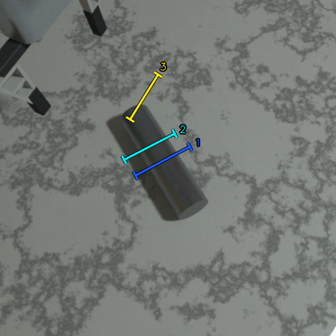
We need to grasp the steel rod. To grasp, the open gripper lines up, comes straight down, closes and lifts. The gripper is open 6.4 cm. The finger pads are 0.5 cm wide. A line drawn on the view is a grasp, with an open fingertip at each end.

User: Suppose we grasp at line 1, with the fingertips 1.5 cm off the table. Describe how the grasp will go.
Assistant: It's held firmly, and lifts cleanly.
